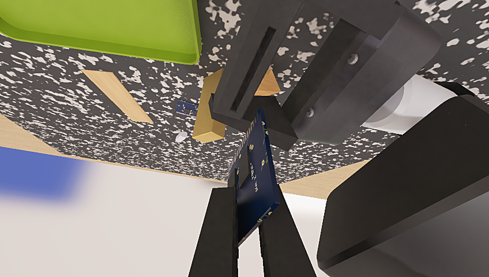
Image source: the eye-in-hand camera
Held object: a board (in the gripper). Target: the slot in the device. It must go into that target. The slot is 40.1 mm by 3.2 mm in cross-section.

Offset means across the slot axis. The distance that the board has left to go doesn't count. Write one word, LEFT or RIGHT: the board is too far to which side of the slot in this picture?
LEFT
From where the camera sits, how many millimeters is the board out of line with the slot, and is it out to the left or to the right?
6 mm, to the left
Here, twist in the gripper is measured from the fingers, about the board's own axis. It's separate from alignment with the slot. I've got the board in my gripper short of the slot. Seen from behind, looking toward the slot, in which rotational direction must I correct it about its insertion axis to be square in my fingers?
Counter-clockwise
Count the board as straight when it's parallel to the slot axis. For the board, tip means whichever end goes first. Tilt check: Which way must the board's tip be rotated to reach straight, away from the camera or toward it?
The tip must be rotated 1.8° toward the camera.
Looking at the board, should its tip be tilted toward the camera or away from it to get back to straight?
toward
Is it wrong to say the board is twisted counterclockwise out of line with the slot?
No
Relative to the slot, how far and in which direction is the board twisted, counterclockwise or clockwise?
It's twisted 2.0° counterclockwise.
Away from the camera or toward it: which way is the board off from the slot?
away
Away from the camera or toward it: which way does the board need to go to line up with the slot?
toward
